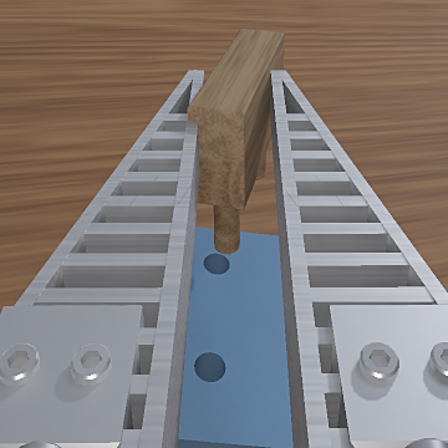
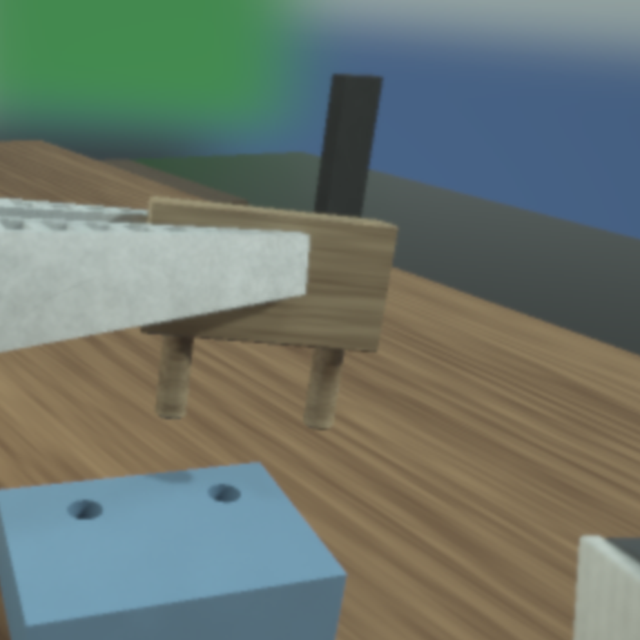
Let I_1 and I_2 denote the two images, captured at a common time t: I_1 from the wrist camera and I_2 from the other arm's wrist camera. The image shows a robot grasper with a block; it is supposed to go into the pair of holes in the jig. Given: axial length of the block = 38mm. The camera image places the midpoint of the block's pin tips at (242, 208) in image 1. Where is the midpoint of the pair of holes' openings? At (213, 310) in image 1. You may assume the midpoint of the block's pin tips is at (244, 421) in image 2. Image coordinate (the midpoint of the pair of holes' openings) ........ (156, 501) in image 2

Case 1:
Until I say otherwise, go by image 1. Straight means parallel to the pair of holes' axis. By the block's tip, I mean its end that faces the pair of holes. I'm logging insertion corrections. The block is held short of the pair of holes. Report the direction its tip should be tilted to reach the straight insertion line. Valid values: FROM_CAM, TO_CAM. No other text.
FROM_CAM
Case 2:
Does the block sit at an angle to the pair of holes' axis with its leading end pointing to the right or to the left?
Right
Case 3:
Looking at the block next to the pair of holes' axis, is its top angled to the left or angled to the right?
Left
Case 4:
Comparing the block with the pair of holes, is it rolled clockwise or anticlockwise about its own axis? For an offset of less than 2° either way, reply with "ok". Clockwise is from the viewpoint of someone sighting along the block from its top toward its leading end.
Clockwise
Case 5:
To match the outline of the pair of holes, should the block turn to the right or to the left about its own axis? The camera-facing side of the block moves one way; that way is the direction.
Right
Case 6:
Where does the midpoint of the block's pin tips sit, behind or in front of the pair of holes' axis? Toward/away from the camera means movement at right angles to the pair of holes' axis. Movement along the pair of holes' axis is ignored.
Behind
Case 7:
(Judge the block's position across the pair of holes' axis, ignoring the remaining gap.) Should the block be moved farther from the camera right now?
No
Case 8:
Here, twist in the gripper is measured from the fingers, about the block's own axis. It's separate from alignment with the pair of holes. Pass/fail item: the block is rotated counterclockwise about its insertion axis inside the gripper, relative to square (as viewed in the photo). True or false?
False
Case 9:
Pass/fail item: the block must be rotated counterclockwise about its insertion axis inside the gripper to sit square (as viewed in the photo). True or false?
True
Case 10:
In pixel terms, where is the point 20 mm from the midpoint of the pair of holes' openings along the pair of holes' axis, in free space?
(224, 245)
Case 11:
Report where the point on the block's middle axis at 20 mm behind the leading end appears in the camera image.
(242, 135)
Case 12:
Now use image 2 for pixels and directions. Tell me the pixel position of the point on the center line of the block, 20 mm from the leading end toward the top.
(258, 312)
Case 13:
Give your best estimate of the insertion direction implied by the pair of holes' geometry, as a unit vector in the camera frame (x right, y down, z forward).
[-0.08, 0.91, 0.40]
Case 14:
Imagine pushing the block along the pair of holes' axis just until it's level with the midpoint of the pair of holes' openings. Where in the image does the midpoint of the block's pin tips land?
(235, 503)
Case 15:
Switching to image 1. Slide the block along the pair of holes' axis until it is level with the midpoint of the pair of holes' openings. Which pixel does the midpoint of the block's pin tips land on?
(232, 263)
